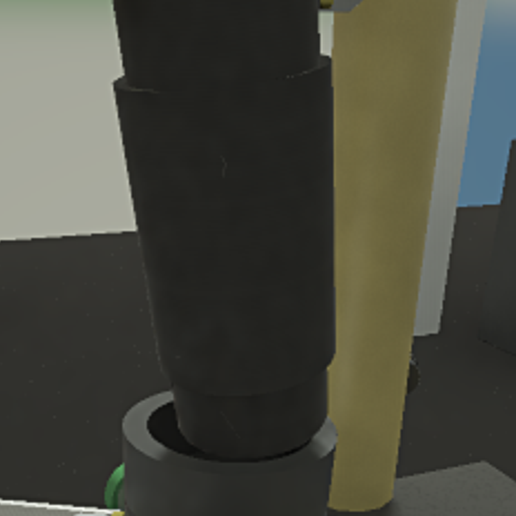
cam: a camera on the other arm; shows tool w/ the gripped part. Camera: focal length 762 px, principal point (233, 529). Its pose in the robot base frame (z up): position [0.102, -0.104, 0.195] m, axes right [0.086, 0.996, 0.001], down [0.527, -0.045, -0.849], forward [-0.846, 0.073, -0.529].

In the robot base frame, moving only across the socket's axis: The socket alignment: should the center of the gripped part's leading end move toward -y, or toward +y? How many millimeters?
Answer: -y, 3.3 mm
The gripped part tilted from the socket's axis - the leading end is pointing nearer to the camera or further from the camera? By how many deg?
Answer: Further, 7°
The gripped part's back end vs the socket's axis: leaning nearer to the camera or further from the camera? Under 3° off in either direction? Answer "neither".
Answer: Nearer
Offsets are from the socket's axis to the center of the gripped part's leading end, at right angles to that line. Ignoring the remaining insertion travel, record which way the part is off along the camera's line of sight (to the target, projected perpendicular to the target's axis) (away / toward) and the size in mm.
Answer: Toward, 2.2 mm
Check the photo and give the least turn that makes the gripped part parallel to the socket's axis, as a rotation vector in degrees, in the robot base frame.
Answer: [-9, -6, 0]
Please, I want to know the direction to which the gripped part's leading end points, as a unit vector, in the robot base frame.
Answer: [-0.10, 0.10, -0.99]
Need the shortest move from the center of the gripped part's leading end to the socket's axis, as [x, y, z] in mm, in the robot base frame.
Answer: [-2.6, -3.3, 0.2]
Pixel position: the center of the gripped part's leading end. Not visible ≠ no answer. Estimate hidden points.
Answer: (252, 419)
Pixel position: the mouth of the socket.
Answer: (230, 425)
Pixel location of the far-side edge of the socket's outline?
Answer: (233, 394)
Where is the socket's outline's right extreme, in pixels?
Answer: (313, 430)
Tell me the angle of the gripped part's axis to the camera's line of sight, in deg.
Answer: 60°
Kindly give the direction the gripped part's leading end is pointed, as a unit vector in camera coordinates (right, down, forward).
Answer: [0.09, 0.78, 0.62]
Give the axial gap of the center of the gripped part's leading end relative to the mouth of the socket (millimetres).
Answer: 2.3 mm
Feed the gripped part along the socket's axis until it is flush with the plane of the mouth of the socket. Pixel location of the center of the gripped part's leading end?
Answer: (251, 431)
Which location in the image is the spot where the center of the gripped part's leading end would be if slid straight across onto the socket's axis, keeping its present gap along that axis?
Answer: (231, 412)
